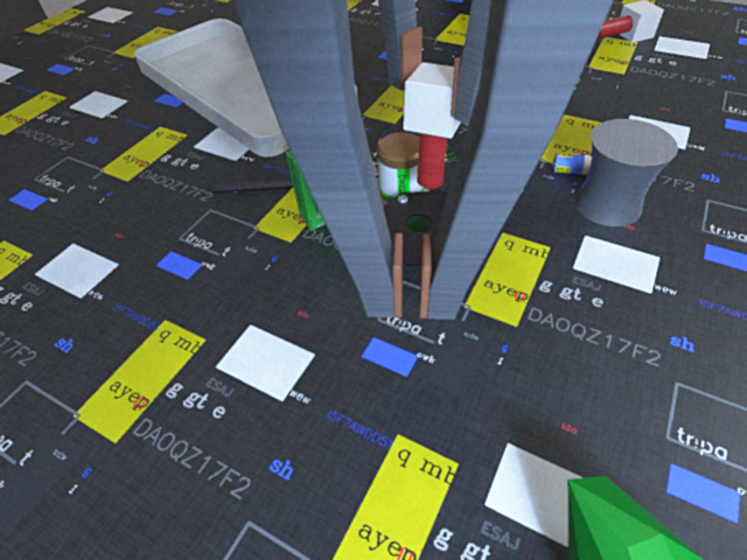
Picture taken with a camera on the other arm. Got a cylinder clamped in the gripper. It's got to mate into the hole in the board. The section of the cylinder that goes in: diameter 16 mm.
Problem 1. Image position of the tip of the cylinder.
[429, 181]
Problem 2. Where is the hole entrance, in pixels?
[419, 222]
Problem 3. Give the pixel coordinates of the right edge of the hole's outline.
[432, 223]
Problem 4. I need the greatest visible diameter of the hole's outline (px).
27
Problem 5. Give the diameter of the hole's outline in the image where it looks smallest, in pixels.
18
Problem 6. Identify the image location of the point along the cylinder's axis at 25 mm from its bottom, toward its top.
[432, 144]
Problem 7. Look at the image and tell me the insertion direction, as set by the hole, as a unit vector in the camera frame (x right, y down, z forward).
[0.05, 0.64, 0.76]
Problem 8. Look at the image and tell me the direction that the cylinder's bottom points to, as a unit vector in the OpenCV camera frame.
[0.01, 0.72, 0.70]
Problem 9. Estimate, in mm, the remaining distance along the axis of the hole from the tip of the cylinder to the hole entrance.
29.7 mm
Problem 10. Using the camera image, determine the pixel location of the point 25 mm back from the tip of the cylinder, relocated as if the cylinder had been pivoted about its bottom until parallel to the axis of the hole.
[431, 146]
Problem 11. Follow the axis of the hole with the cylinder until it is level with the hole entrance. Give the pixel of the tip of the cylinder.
[428, 216]
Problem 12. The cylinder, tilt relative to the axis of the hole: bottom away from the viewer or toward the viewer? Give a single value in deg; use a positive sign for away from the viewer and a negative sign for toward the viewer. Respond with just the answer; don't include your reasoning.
-6
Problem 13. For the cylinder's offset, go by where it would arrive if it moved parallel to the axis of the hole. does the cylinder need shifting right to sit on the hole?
no
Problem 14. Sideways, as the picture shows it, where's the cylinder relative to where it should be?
Too far right
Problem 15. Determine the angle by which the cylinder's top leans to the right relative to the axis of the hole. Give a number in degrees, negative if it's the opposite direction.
2
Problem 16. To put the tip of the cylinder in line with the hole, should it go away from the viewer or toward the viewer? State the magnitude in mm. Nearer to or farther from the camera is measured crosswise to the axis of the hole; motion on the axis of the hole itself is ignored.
6.0 mm toward
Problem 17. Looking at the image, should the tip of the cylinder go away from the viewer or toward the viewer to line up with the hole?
Toward
